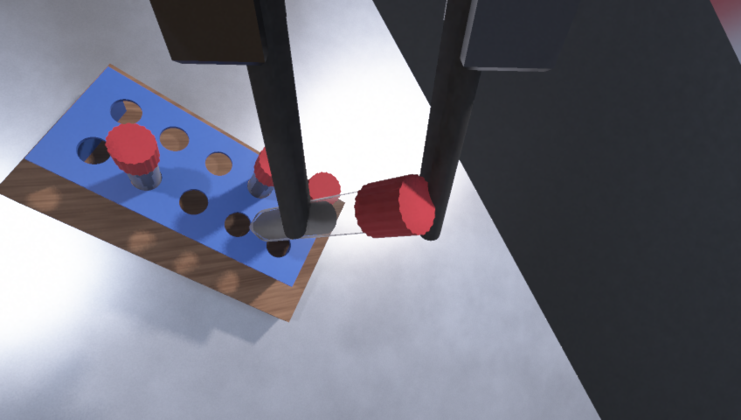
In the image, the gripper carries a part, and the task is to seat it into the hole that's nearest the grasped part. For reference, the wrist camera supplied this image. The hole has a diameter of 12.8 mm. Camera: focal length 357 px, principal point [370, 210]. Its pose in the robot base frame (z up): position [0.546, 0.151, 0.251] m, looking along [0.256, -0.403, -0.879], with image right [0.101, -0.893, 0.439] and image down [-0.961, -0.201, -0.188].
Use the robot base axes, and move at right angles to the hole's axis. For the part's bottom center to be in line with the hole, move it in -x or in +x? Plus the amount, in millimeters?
+x, 7 mm

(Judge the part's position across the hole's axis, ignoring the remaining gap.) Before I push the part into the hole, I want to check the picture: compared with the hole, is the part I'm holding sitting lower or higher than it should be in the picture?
lower

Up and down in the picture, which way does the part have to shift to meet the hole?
Up

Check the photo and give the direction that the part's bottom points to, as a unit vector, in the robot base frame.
[0.00, 0.36, -0.93]

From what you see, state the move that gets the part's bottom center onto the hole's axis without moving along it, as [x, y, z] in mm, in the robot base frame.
[7.3, 2.5, 0.0]

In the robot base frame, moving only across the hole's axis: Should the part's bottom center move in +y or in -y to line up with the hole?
+y

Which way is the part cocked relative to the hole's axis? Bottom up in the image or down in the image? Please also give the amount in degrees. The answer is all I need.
Up, 2.3 degrees

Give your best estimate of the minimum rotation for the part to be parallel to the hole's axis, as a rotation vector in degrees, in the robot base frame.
[-21, 0, 0]

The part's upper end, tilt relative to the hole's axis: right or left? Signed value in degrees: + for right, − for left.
20.9

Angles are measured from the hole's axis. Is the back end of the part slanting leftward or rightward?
It slants rightward.
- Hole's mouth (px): [238, 224]
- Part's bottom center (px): [252, 227]
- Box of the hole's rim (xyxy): [224, 212, 251, 236]
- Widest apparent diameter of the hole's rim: 27 px
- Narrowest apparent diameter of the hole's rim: 25 px
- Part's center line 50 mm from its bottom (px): [336, 215]
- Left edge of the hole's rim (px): [224, 223]
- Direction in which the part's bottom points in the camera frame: [-0.73, 0.10, 0.68]
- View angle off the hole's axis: 10.6 degrees

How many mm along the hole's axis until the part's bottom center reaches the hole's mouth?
Unclear from nearly end-on: roughly 27 to 47 mm. A look from the side would settle it.
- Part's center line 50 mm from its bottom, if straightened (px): [280, 200]
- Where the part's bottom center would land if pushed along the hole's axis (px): [240, 239]
